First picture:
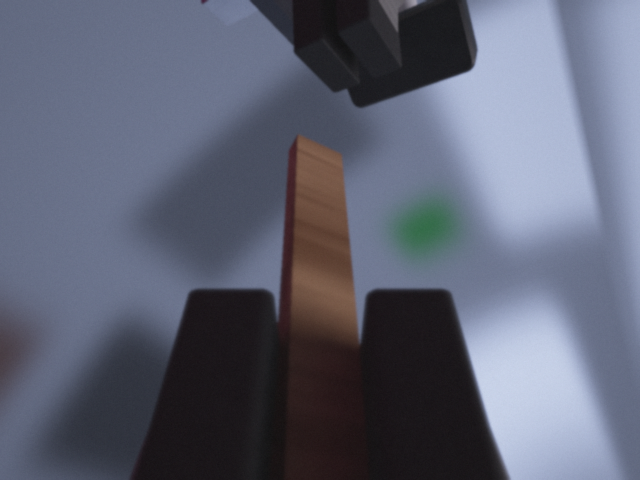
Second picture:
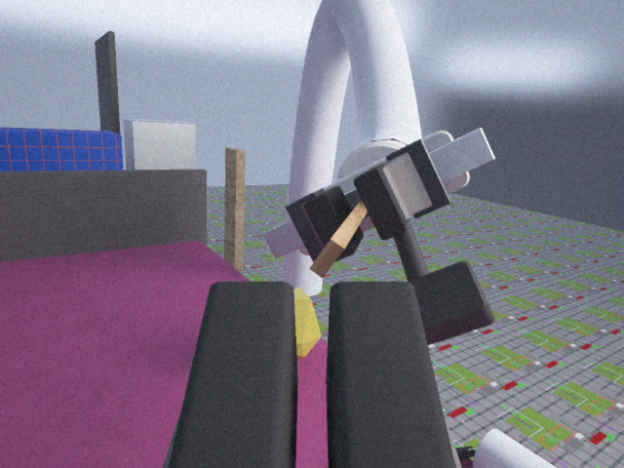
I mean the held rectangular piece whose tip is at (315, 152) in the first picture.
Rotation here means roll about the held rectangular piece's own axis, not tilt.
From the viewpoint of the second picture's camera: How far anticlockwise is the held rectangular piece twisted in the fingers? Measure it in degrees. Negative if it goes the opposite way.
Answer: 28.2
